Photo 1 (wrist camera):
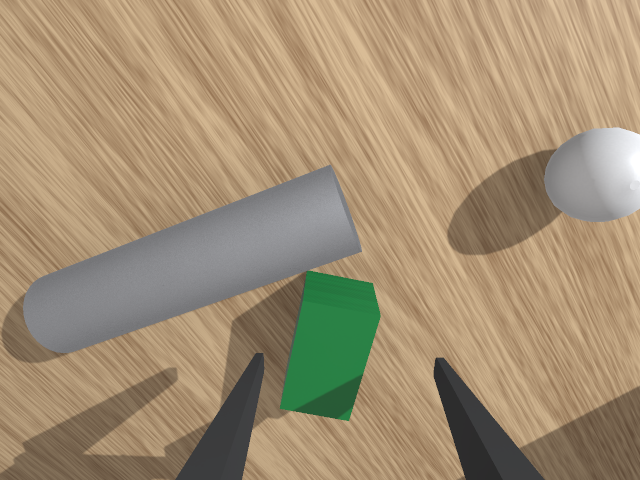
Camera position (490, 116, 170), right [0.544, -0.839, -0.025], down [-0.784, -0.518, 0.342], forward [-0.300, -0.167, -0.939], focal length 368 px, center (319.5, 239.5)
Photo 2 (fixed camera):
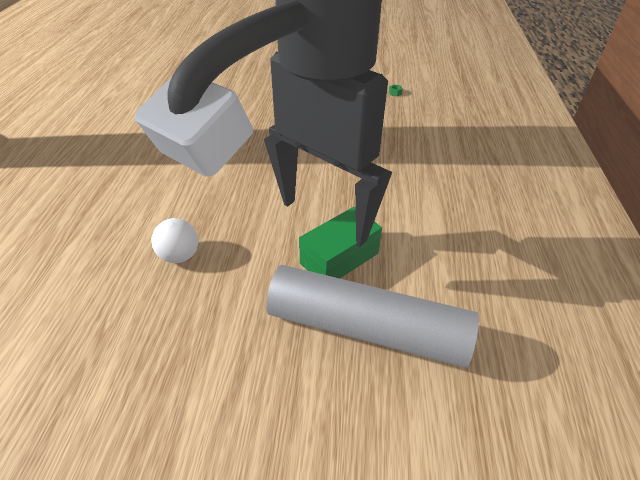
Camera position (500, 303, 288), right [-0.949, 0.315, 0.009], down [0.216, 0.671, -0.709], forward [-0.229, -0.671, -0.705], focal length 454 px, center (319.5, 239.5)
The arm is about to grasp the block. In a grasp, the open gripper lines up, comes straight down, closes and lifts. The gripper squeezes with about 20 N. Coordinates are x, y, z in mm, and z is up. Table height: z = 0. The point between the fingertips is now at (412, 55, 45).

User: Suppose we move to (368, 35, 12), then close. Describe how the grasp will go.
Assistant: It slips out as the fingers close.

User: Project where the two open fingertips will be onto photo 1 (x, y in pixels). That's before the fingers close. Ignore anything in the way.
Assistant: (266, 393) and (395, 396)

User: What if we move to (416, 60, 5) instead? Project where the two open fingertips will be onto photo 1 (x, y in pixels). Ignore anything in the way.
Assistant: (272, 299) and (410, 302)

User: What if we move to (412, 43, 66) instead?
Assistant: (282, 414) and (476, 419)

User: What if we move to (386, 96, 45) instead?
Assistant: (147, 358) and (315, 362)

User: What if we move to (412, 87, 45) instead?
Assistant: (195, 323) and (370, 327)

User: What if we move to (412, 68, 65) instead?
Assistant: (221, 381) and (419, 386)

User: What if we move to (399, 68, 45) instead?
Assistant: (220, 367) and (388, 372)
